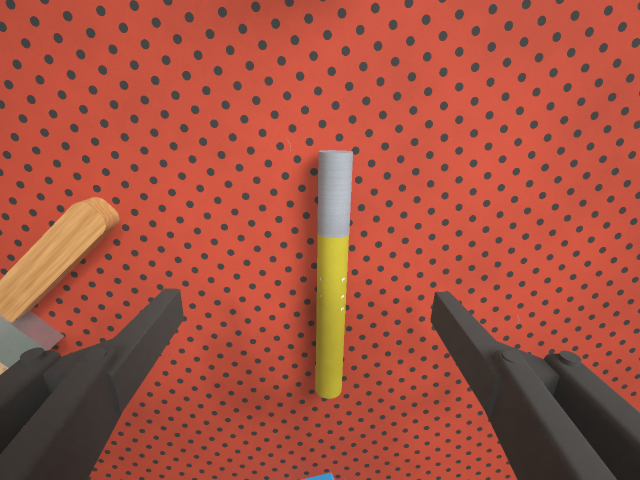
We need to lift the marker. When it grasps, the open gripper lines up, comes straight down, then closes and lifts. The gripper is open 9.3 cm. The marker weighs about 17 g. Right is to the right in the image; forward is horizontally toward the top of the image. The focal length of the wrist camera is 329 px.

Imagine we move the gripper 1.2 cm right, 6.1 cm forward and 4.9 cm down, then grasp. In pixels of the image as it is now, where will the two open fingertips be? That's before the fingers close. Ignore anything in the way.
(231, 126) and (437, 132)

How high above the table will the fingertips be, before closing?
1.1 cm

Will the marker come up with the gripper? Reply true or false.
false

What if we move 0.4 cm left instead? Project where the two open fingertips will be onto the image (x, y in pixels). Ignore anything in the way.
(170, 304) and (421, 307)

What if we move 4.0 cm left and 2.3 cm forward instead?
(55, 245) and (327, 249)

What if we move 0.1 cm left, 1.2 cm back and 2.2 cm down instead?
(203, 302) and (410, 304)

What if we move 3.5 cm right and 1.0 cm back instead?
(280, 326) and (520, 328)
